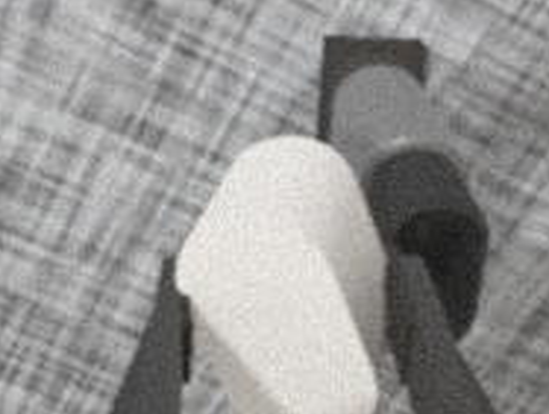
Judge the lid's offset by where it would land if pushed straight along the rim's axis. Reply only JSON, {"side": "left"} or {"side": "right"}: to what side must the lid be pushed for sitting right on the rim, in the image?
{"side": "right"}
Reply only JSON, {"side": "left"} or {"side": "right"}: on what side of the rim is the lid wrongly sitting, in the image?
{"side": "left"}
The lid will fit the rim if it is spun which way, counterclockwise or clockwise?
clockwise
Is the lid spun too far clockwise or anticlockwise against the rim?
anticlockwise
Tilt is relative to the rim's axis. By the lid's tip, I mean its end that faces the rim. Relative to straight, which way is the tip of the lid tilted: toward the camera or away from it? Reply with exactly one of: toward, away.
away
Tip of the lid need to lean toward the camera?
Yes
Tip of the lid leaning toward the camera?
No
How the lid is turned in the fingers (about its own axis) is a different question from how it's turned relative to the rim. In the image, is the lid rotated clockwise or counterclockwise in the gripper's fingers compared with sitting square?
counterclockwise
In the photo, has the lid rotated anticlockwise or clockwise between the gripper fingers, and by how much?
It has rotated 23° anticlockwise between the fingers.
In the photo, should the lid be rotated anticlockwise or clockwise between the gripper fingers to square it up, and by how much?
It should be rotated 23° clockwise between the fingers.
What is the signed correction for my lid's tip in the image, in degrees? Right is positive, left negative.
-14°
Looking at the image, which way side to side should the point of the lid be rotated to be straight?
Left
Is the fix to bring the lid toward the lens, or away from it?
Away from the lens, 23 mm.
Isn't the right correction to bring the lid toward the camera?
No
